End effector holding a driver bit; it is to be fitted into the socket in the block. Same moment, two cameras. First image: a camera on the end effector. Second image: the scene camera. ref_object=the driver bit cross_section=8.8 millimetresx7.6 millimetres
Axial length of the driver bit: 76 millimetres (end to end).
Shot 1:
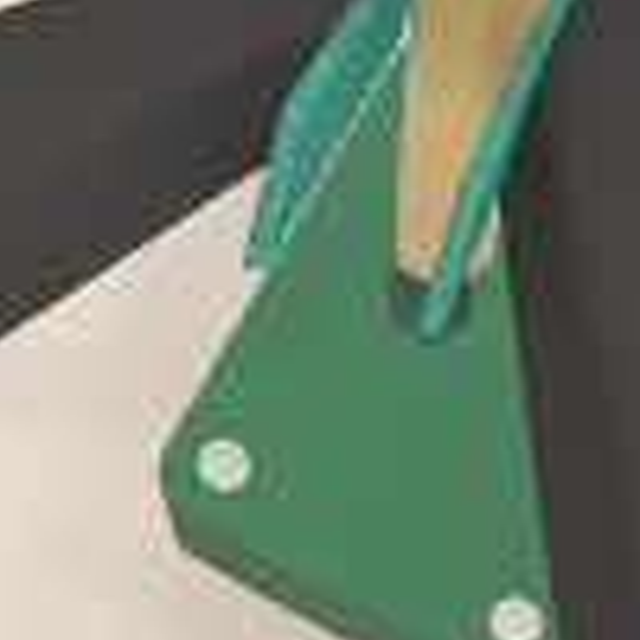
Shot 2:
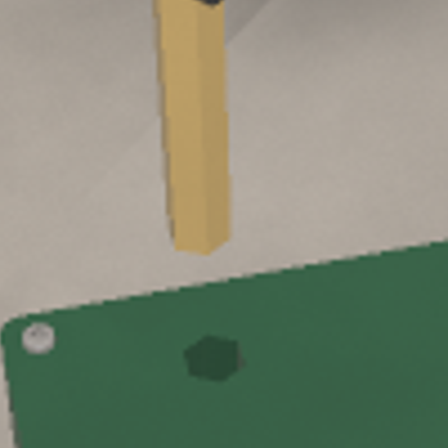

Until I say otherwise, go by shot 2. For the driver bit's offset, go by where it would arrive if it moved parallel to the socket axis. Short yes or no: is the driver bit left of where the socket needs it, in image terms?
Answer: Yes
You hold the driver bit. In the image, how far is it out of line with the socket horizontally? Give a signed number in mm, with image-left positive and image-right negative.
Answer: +2 mm
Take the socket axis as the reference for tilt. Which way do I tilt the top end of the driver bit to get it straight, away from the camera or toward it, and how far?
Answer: Toward the camera, 2 degrees
